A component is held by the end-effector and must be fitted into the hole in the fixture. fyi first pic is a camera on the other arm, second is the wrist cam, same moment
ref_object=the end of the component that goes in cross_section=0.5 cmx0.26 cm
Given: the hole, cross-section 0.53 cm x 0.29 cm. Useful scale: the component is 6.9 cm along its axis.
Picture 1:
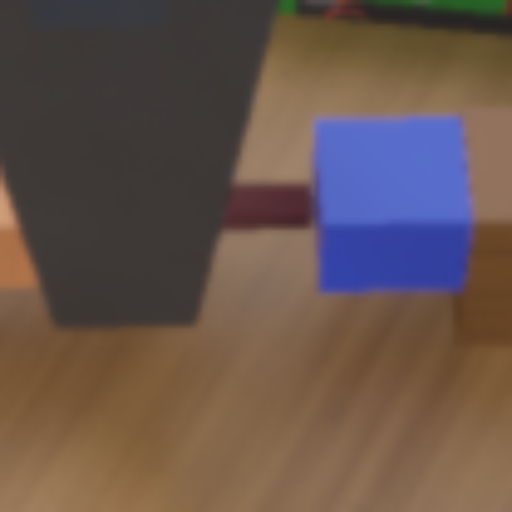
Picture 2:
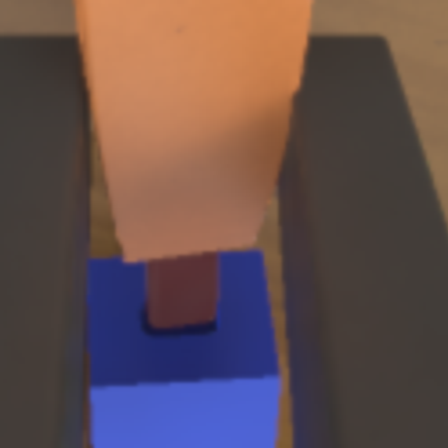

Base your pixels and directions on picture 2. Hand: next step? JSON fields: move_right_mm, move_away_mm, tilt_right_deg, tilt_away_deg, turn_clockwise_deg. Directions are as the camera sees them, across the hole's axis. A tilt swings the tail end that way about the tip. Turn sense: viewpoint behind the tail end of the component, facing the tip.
{"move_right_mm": -0.1, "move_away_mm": 0.0, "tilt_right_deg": 0, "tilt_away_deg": 0, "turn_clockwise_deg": 6}

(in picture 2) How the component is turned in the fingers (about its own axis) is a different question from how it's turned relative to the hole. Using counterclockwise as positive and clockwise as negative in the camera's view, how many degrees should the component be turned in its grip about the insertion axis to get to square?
-9°
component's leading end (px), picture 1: (311, 205)
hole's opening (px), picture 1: (317, 206)
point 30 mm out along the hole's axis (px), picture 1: (13, 211)
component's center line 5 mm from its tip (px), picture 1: (261, 206)
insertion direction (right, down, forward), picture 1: [1.00, -0.03, 0.07]
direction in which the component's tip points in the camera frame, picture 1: [1.00, -0.03, 0.07]
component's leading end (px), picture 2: (181, 310)
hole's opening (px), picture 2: (179, 315)
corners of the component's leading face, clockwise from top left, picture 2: (144, 300), (212, 291), (219, 320), (150, 330)
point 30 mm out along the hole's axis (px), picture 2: (184, 15)
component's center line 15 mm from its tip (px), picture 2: (183, 172)
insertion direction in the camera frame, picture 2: [0.00, 0.79, 0.61]
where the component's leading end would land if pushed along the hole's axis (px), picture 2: (181, 315)
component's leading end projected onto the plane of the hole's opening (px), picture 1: (317, 205)

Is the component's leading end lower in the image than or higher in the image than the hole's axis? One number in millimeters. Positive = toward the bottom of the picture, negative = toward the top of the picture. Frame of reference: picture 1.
-0.1
